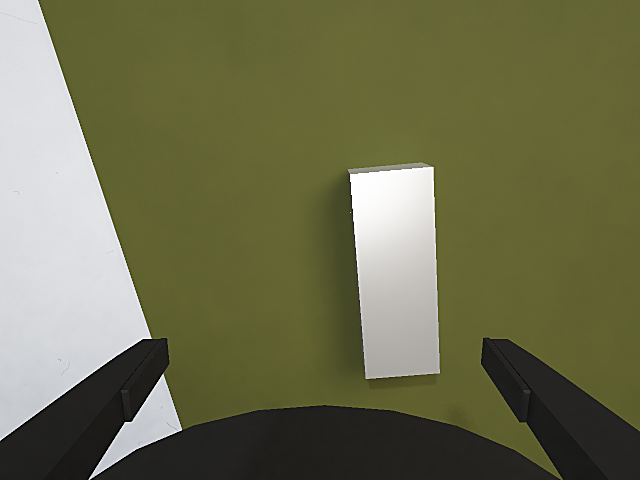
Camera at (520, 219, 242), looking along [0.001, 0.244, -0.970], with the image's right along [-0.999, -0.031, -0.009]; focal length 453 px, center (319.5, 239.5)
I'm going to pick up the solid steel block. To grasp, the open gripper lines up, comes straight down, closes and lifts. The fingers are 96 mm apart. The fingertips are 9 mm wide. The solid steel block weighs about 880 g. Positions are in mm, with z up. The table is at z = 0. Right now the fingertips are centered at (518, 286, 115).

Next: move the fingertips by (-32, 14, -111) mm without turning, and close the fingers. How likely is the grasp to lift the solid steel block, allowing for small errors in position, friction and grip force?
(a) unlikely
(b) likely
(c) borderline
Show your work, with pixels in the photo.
Open fingertips: (293, 279) and (468, 278)
Their height above the table: 5 mm
Way in: clear.
The fingers overlap it by 22 mm from their tips.
Width at the pads: 39 mm
Once gripped, the pads press on it head-on.
Weight: about 880 g
Center of mass: (393, 271), 8 mm horizontally from the middle of where it's gripped
The pads can hold that.
Answer: b

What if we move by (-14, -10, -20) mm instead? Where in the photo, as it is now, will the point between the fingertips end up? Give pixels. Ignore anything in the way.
(366, 298)

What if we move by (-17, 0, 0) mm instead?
(380, 352)

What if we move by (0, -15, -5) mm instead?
(326, 296)

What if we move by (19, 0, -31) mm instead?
(273, 309)

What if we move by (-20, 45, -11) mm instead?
(376, 451)

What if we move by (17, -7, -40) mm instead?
(282, 283)

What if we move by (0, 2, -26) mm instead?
(324, 321)

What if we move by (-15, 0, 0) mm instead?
(372, 351)
